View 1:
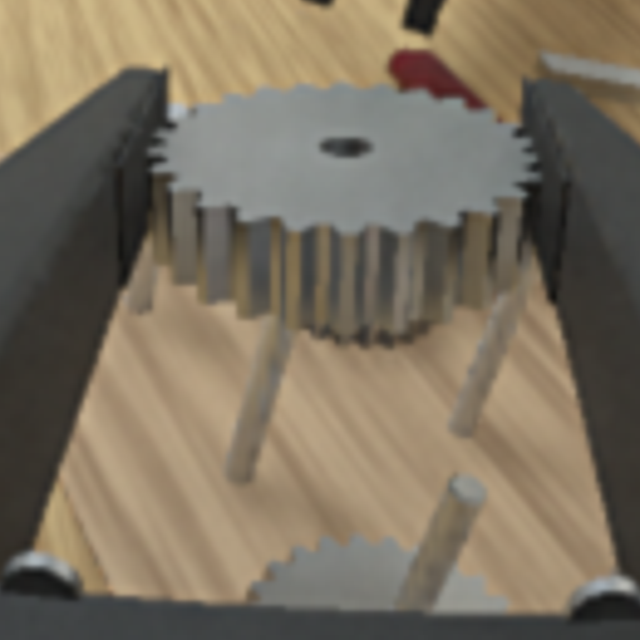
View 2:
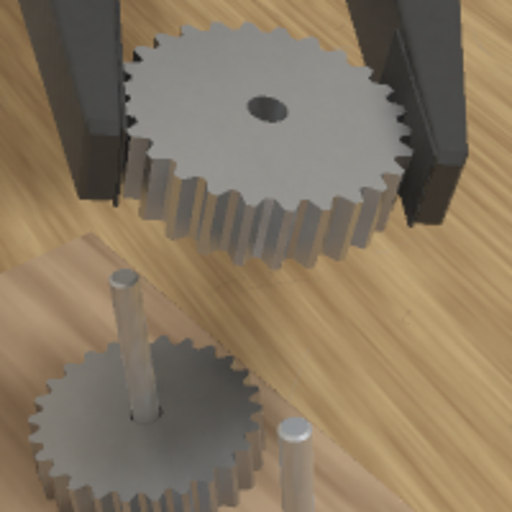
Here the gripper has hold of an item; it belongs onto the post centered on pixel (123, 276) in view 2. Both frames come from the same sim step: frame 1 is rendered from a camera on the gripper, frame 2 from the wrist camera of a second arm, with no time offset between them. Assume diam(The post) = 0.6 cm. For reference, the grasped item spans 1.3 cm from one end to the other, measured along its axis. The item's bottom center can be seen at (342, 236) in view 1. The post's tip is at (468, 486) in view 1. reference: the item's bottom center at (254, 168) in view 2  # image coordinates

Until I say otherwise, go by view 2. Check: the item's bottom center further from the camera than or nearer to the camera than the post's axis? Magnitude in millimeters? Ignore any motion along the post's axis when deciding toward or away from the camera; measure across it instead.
11 mm nearer
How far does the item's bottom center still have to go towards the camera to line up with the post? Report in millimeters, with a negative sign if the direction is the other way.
-11
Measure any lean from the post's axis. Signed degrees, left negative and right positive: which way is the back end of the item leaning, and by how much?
+12°
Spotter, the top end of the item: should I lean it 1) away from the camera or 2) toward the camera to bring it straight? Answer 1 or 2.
1
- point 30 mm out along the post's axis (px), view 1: (541, 320)
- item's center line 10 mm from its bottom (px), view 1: (345, 166)
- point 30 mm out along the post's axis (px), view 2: (101, 145)
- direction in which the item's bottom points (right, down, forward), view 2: [-0.22, 0.64, 0.73]
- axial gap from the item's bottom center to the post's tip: 29 mm
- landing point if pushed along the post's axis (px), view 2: (262, 297)
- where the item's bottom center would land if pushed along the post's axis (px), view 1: (292, 400)
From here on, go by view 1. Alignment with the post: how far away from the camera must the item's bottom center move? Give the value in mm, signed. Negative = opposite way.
-5
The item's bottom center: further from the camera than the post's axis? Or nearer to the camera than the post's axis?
further
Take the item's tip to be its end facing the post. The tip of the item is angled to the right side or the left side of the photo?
It is angled to the right side.
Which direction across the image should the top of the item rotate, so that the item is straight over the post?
Right
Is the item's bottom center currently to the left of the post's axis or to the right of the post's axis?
left
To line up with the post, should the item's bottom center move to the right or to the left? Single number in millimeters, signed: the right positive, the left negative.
28
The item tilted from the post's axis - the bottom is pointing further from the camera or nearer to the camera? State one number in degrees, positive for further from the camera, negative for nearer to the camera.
-3
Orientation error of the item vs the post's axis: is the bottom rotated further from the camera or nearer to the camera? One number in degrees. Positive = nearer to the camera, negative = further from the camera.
3
